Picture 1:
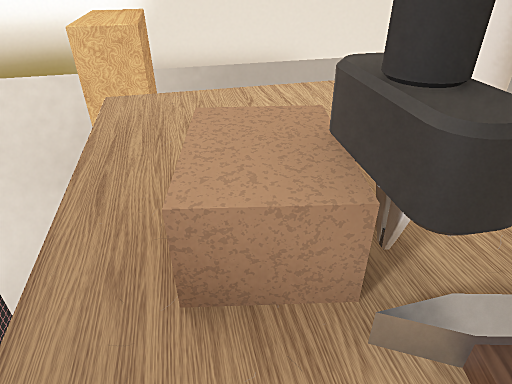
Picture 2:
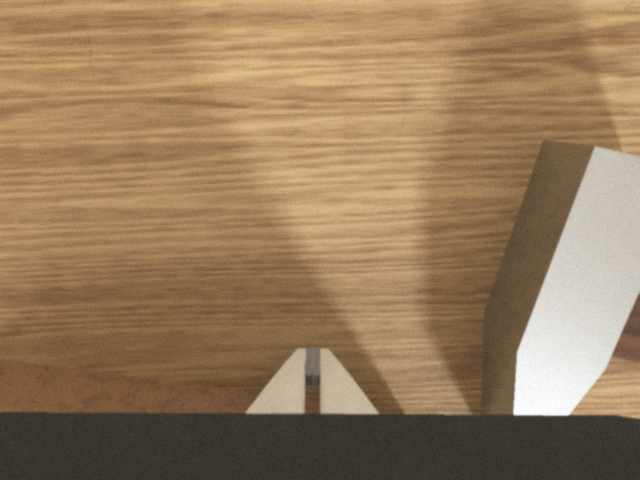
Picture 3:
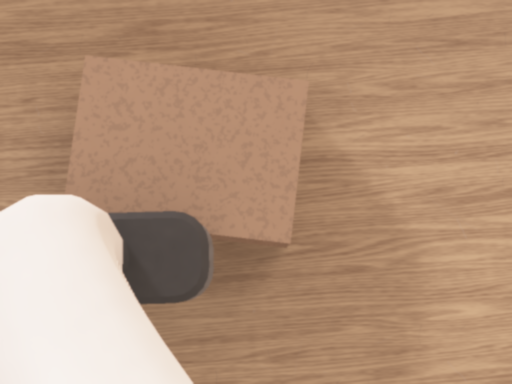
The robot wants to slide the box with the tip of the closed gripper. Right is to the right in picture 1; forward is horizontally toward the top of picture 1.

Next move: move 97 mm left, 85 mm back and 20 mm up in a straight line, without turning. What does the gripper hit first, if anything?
The box
